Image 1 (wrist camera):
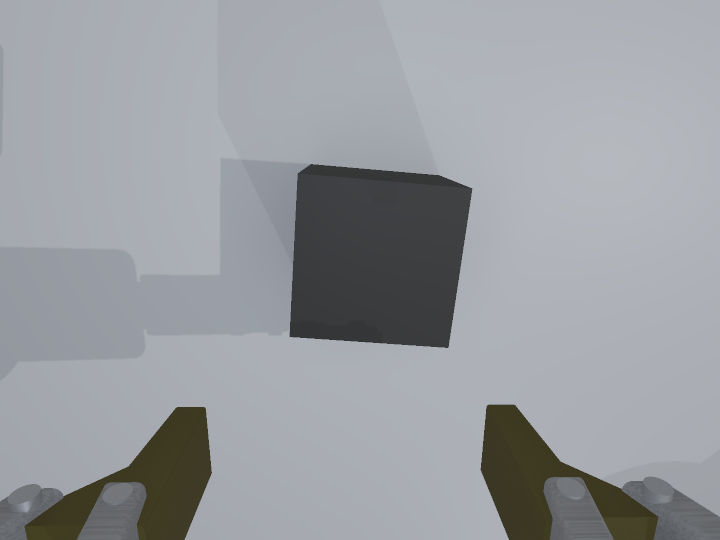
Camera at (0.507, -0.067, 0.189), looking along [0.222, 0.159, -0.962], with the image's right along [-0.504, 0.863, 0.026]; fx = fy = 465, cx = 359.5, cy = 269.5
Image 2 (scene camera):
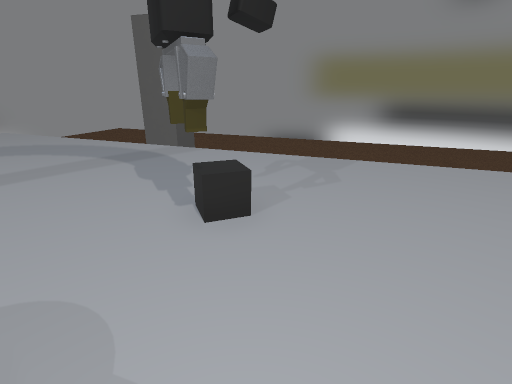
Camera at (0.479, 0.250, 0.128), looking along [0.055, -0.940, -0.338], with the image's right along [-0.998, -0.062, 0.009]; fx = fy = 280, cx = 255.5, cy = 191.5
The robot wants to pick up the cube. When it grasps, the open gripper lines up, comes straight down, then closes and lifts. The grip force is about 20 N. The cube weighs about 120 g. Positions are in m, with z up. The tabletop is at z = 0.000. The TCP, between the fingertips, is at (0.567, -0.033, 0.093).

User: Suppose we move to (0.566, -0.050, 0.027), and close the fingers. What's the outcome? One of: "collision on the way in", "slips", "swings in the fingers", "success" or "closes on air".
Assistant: collision on the way in

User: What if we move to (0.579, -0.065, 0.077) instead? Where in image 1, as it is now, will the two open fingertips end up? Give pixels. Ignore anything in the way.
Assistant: (94, 386) and (340, 384)

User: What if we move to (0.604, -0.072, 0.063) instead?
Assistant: (64, 416) and (281, 414)
